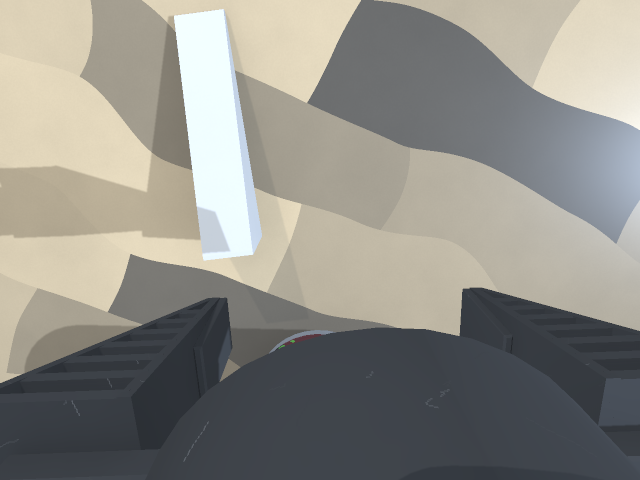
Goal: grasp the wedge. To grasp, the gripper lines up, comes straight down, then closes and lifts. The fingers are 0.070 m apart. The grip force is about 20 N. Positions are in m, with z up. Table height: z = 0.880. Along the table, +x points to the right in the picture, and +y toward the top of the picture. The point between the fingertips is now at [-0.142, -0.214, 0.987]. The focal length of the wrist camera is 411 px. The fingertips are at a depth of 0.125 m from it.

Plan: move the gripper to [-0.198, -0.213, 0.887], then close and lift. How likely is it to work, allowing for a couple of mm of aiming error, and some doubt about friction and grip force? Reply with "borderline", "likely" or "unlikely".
likely
